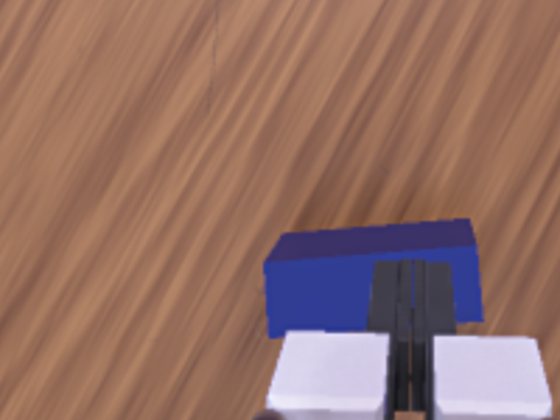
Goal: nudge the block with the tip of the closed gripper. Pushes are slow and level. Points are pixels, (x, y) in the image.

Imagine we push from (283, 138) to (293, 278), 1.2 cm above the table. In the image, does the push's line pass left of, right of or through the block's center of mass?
Left of it

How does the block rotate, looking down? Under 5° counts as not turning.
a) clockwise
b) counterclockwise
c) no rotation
b
